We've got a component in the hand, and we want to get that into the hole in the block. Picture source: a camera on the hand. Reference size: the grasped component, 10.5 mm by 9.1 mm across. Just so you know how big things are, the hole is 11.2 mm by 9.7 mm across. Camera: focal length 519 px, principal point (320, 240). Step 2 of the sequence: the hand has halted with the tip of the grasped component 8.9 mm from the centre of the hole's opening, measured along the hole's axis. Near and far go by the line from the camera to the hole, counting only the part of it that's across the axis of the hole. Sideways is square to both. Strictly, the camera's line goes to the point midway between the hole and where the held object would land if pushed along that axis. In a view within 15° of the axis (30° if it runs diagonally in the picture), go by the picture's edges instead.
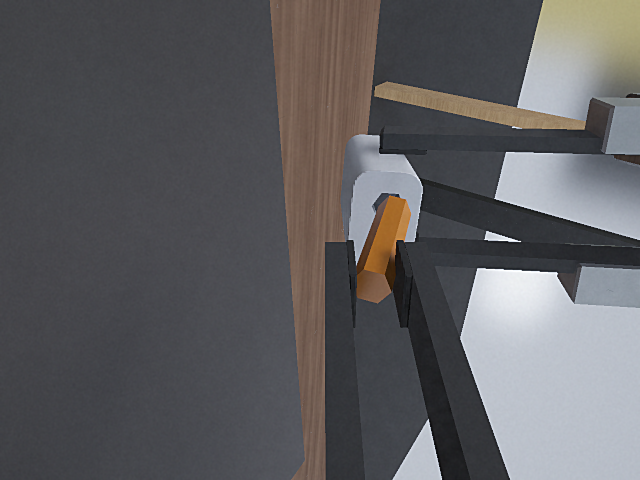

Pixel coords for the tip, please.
(394, 210)
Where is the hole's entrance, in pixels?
(388, 207)
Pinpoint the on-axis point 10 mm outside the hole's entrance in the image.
(392, 218)
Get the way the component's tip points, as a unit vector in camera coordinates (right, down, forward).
[0.26, -0.51, 0.82]
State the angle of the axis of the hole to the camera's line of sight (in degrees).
21 degrees
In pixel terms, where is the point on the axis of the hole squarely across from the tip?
(391, 216)
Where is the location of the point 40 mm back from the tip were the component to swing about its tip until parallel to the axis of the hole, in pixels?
(416, 266)
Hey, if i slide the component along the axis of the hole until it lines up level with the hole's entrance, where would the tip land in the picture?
(391, 200)
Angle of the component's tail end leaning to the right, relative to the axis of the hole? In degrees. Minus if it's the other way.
-17
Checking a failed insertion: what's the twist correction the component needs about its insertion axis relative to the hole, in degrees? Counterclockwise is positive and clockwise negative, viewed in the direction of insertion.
4°
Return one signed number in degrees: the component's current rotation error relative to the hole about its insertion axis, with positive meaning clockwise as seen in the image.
4
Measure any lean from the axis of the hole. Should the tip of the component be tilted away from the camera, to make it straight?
Yes
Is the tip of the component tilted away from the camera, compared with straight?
No
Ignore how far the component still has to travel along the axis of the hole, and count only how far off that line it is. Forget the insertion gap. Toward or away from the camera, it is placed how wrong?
Too much toward the camera
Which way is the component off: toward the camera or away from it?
Toward the camera, 1.8 mm.
